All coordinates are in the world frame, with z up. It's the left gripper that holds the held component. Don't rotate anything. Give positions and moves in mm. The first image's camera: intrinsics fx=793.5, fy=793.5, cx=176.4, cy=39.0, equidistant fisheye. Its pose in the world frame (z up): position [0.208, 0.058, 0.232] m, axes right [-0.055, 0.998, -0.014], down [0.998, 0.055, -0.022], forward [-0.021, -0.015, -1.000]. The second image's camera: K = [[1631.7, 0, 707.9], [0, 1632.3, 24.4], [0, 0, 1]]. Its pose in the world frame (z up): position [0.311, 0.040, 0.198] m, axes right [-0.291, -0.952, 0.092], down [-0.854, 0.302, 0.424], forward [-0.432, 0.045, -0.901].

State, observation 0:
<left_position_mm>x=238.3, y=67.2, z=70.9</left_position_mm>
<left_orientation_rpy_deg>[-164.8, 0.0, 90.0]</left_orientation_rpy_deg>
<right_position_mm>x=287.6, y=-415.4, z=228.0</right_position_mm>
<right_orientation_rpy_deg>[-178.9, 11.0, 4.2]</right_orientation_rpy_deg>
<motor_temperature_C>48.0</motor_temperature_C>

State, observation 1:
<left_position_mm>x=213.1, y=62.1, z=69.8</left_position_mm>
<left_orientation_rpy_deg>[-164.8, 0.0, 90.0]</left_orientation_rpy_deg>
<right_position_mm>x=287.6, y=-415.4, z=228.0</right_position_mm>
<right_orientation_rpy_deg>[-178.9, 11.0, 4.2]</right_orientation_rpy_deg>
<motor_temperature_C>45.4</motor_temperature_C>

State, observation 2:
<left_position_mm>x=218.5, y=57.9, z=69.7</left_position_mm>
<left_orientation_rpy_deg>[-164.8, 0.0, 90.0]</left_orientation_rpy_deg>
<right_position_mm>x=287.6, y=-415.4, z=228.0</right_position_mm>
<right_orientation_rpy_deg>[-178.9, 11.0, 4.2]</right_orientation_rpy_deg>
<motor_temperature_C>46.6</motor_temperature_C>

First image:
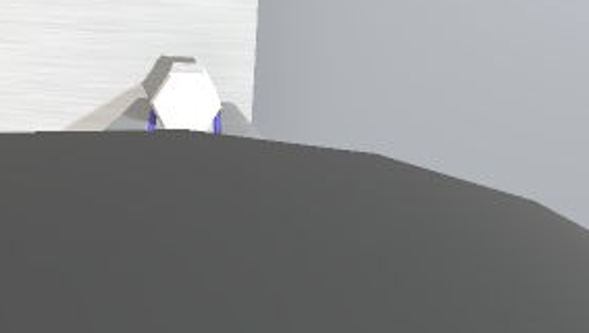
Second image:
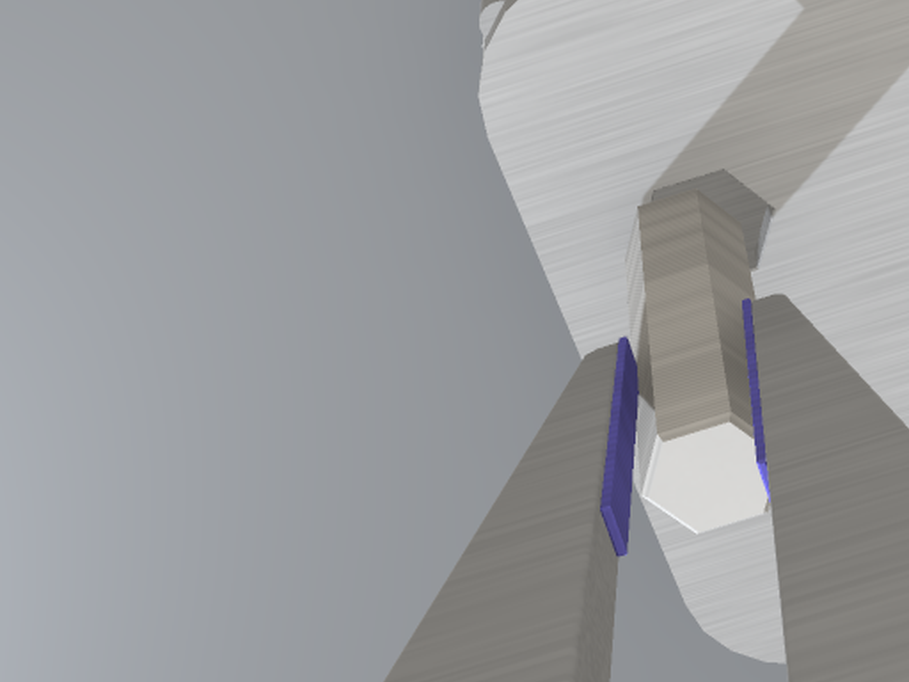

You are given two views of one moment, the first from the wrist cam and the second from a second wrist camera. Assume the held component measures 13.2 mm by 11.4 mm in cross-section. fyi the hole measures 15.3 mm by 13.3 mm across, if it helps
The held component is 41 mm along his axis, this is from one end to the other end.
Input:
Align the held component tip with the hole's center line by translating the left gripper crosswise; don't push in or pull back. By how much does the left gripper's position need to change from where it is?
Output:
x=-0.3, y=-2.8, z=0.0
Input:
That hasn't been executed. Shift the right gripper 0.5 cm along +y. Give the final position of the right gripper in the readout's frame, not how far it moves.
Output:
x=287.6, y=-410.4, z=228.0
